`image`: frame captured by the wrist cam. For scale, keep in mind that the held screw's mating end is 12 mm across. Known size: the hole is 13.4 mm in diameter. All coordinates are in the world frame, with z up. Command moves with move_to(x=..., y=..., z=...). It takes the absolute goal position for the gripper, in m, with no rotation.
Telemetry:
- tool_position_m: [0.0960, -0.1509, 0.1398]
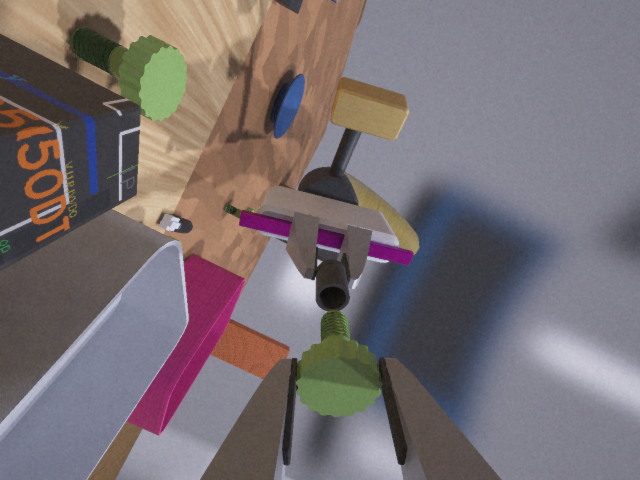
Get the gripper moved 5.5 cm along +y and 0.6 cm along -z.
move_to(x=0.0960, y=-0.0959, z=0.1338)
